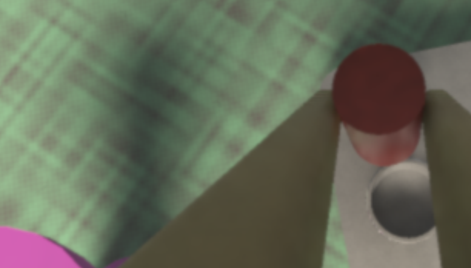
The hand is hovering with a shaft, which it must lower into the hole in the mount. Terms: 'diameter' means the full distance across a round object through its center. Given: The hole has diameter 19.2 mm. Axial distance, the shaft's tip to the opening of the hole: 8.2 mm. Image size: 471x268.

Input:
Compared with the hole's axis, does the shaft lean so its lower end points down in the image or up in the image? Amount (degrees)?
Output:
0.4° down

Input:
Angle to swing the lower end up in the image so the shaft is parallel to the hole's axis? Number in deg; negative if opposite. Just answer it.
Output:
0.4

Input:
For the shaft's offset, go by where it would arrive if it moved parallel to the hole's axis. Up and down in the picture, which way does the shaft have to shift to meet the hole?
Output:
Down

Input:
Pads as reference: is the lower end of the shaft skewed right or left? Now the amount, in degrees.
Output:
1.8° right

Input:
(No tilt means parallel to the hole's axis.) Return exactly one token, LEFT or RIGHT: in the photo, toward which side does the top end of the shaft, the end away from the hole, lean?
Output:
LEFT

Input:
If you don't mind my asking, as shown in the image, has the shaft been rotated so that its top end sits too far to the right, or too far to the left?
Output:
Its top end sits 1.8° too far to the left.

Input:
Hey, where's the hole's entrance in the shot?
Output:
[407, 199]

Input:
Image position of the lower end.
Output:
[385, 130]

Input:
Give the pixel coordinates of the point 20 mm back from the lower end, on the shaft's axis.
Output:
[382, 114]

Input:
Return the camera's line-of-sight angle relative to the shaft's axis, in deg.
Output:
10.4

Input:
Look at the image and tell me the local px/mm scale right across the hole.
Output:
3.9

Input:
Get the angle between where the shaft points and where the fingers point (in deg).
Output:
31.0

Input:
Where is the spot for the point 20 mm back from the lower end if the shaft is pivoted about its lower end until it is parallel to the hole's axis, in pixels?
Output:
[385, 115]

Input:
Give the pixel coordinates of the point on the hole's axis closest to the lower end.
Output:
[408, 197]
